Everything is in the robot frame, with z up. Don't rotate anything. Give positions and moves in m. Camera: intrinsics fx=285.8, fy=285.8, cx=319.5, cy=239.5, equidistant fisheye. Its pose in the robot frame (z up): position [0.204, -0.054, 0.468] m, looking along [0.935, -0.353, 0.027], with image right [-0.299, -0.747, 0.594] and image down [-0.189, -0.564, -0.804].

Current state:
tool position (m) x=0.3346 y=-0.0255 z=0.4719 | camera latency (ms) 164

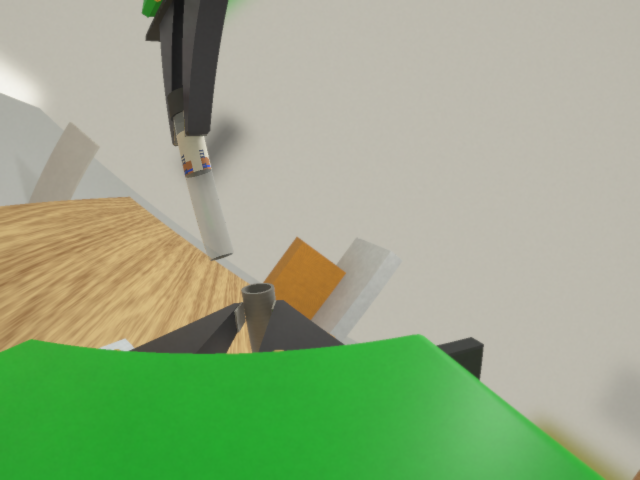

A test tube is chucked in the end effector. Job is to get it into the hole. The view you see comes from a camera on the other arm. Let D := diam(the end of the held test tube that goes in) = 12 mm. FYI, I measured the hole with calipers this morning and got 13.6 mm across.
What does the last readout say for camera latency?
164 ms
